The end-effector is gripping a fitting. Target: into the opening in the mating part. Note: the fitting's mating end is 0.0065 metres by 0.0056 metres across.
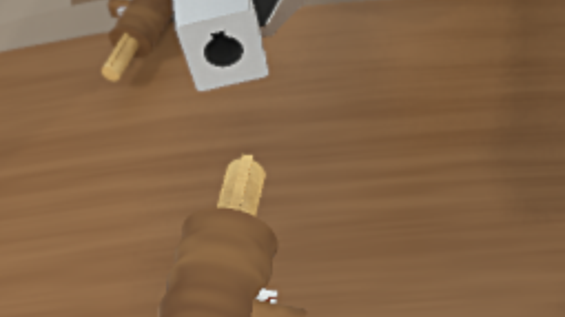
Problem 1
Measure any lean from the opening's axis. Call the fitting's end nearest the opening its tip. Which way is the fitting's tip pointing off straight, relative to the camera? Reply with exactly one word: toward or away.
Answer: toward

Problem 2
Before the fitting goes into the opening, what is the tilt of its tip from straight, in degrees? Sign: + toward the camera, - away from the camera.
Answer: +2°

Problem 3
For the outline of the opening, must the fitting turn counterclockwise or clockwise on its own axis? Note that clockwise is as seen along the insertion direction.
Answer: Counterclockwise

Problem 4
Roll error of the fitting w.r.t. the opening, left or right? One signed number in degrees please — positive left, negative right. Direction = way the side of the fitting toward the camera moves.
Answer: -16

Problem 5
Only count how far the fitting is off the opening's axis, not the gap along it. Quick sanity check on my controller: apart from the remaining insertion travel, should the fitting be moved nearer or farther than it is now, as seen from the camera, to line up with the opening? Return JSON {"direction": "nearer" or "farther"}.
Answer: {"direction": "nearer"}

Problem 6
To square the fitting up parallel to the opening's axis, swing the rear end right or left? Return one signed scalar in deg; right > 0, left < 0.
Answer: 16

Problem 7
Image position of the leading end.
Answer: [246, 171]

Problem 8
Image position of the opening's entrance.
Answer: [223, 51]

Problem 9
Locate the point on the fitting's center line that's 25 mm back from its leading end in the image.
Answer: [213, 303]

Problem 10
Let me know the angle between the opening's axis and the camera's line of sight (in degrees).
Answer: 36°

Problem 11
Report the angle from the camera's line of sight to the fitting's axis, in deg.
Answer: 47°

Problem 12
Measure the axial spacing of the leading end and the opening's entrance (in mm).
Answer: 24.3 mm

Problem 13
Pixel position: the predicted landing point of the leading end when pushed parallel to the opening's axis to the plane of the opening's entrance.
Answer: [230, 73]

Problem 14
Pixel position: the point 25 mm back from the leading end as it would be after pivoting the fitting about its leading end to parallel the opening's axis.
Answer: [265, 299]
